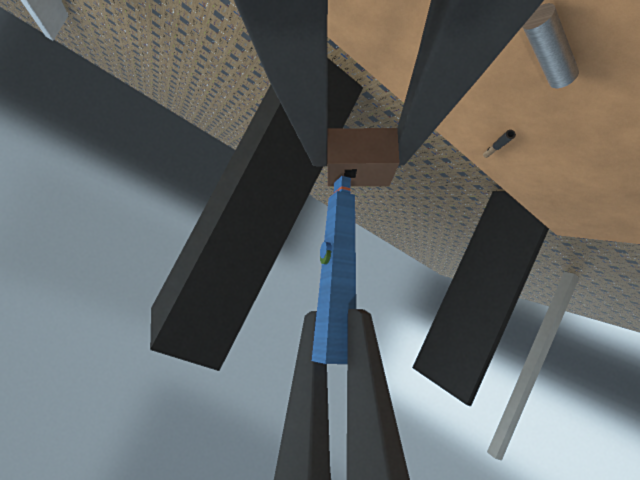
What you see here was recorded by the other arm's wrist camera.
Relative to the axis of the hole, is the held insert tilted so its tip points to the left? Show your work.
Tip at [342, 180]
50 mm back along its center line: [336, 297]
If it were straight, that would be at [344, 298]
The difference has a component of 7.4 px to the left
At about 2.55 px/mm, that's 7.4 / 2.55 = 2.9 mm
Its back end leans asin(2.9 / 50) = 3° that way, so its tip points to the right
Final answer: no
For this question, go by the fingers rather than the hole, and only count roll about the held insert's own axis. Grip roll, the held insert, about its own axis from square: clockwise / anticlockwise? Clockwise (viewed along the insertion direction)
anticlockwise
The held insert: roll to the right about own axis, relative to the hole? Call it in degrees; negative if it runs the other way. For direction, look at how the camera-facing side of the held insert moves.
23
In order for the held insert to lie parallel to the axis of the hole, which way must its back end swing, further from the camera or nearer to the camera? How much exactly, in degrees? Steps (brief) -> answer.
If it were straight, the held insert would be seen about 66° from end-on
It's seen about 65° from end-on
Its back end leans 66 - 65 = 1° nearer to the camera, so its tip points further from the camera
Final answer: further, 1 degree
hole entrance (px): [350, 173]
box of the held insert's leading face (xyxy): [334, 175, 350, 184]
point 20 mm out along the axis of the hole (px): [351, 218]
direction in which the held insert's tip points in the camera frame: [0.06, -0.96, 0.27]
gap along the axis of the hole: 3.0 mm
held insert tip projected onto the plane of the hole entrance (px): [342, 173]
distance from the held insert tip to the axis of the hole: 3.4 mm
